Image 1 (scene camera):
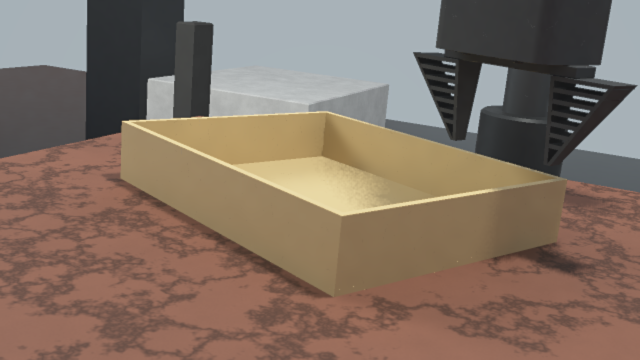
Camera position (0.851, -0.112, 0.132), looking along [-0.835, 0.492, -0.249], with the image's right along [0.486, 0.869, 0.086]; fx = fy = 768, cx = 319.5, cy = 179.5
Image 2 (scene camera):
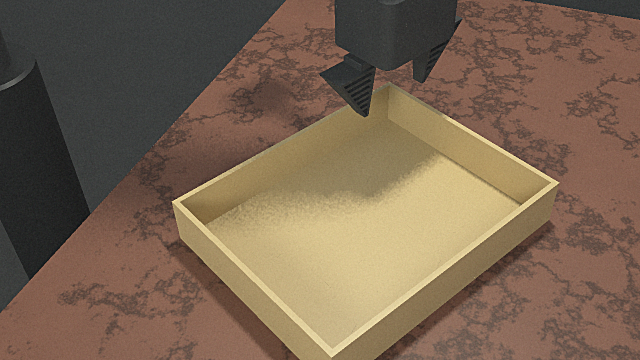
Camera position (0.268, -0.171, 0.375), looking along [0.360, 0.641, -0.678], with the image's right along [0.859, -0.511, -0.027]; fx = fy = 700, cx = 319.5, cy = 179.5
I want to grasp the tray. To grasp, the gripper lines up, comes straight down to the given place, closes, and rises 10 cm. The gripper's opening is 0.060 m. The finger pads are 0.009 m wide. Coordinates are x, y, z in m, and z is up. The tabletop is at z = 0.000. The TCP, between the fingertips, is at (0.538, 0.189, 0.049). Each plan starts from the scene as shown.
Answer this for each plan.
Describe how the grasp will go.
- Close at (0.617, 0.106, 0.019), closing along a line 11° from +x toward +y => A finger hits the tray on the way in.
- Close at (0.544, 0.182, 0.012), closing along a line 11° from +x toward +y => It's held firmly, and lifts cleanly.
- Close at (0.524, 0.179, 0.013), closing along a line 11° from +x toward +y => A finger hits the tray on the way in.
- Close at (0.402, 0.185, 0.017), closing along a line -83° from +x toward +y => It's held firmly, and lifts cleanly.
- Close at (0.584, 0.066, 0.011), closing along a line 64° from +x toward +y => It slips out as the fingers close.
